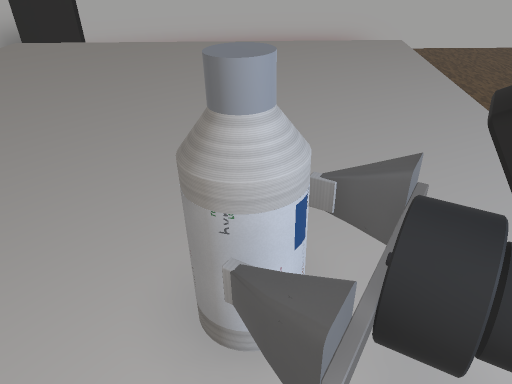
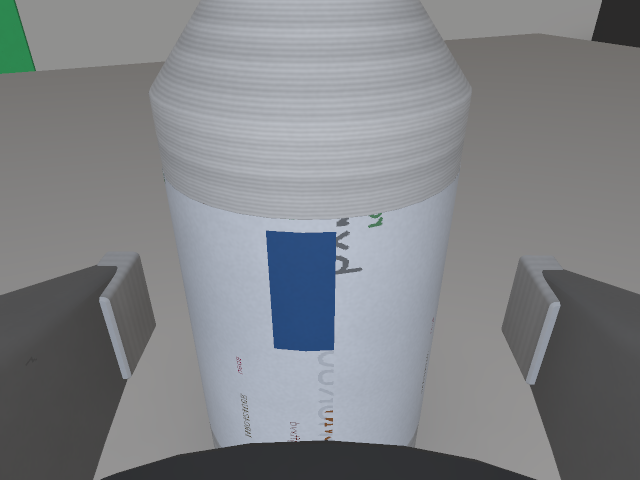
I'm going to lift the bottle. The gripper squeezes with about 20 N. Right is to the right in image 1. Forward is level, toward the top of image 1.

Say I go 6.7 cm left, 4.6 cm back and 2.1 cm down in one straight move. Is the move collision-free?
No
